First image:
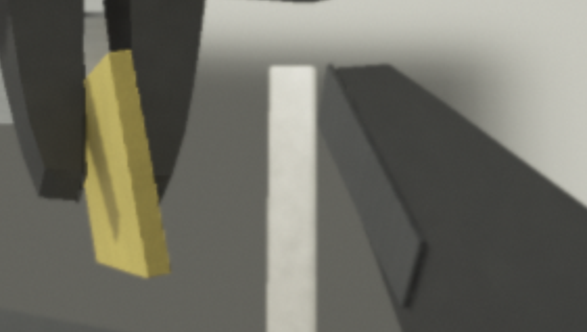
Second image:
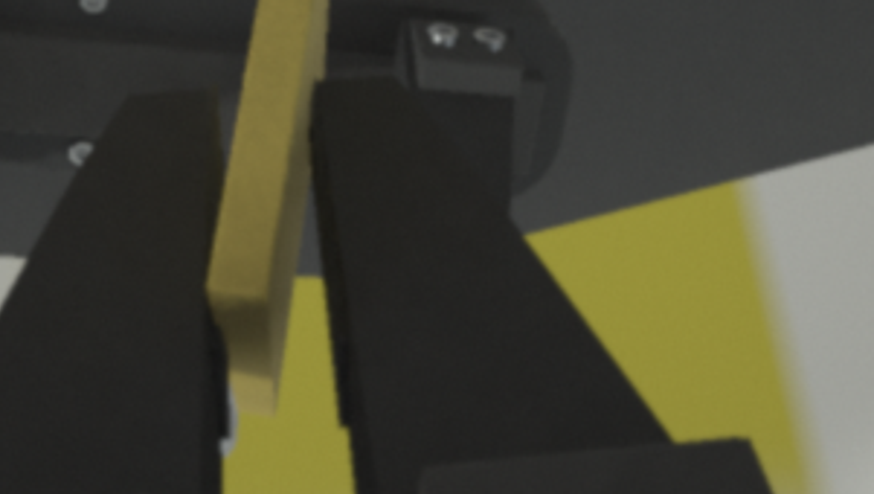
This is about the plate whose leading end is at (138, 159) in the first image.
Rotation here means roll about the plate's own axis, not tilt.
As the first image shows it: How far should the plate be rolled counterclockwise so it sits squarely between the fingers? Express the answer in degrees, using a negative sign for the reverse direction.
-13
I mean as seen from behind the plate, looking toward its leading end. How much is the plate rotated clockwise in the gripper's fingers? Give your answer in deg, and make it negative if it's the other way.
13
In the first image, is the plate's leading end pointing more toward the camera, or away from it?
toward
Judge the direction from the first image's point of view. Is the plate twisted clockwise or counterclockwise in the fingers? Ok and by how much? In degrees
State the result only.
counterclockwise, 13°
